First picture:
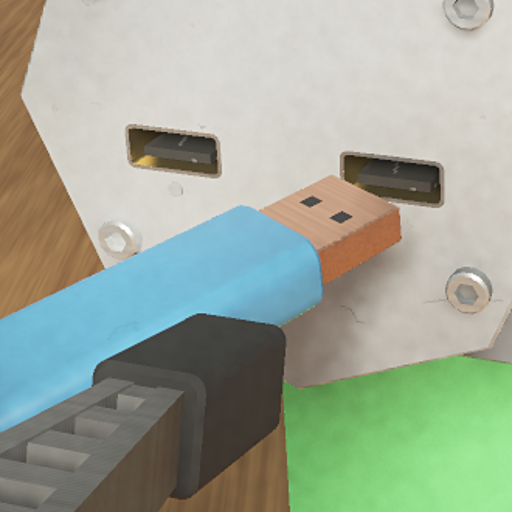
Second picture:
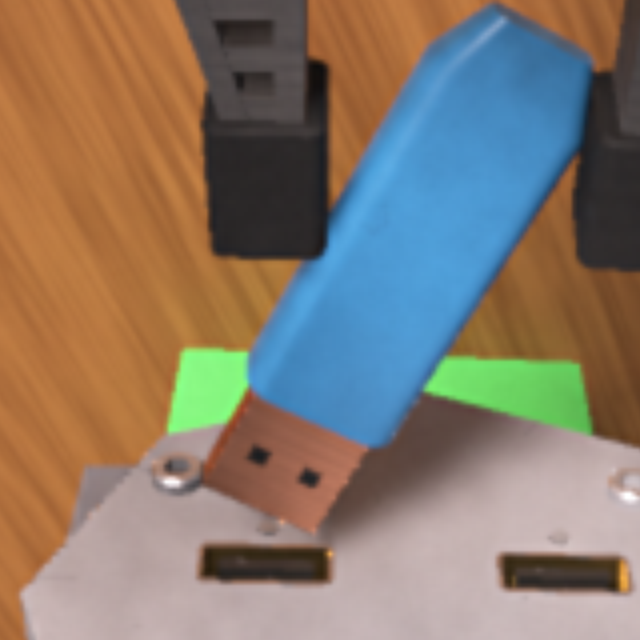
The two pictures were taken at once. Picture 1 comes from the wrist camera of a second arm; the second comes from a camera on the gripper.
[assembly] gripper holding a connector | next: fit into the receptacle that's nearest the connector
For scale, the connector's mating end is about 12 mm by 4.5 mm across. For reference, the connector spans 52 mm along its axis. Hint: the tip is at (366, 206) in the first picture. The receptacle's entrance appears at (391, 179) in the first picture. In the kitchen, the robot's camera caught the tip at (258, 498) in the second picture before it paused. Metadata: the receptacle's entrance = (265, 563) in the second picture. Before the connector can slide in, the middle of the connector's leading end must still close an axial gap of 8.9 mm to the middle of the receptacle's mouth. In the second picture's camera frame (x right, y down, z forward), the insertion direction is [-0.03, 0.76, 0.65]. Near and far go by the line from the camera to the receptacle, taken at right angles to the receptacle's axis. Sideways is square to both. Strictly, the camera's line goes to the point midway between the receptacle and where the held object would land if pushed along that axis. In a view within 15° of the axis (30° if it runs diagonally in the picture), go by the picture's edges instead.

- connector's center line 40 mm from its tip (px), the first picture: (22, 389)
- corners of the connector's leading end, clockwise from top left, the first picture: (332, 172), (400, 206), (403, 240), (335, 205)
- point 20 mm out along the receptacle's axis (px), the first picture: (321, 258)
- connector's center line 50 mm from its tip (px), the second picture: (529, 55)
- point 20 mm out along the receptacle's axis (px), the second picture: (263, 398)
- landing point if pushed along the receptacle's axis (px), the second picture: (259, 568)
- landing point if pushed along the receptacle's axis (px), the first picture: (395, 173)
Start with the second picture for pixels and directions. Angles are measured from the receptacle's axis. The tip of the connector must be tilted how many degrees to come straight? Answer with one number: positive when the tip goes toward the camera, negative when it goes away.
-3°
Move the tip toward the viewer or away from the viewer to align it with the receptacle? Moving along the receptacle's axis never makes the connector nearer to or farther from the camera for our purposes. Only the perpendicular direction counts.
away
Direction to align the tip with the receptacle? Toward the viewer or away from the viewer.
away
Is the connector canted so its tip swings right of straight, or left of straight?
Left
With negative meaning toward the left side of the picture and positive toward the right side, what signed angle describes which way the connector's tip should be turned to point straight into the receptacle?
+27°
